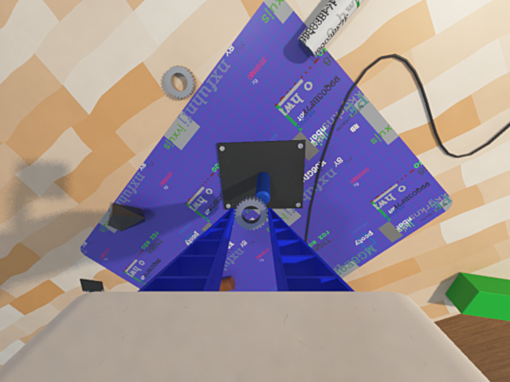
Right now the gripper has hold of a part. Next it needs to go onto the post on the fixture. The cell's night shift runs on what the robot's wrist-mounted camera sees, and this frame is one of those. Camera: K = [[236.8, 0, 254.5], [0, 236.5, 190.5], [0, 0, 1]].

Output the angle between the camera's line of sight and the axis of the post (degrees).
27

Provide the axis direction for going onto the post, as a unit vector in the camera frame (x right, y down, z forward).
[0.05, -0.43, 0.90]

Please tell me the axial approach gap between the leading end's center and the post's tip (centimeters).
1.22

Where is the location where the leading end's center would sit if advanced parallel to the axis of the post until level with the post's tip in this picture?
[252, 204]

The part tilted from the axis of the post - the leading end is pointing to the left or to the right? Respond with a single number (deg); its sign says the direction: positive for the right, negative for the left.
-2

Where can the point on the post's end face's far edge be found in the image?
[262, 203]

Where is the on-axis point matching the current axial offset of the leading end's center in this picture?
[262, 205]

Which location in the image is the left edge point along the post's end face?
[257, 198]

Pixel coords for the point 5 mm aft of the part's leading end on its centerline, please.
[251, 213]

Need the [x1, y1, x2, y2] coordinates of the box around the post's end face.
[257, 194, 268, 203]

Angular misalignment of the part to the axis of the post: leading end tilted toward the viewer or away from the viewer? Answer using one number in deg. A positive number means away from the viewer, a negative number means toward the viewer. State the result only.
12

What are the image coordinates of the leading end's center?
[251, 211]

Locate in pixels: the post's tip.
[262, 199]

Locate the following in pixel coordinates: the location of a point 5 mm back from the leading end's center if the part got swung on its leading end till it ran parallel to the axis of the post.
[250, 214]

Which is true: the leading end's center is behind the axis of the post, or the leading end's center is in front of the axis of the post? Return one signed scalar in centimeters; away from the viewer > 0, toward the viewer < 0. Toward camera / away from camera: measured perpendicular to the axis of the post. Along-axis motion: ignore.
0.67

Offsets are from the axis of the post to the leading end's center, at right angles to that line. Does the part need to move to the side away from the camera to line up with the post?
No
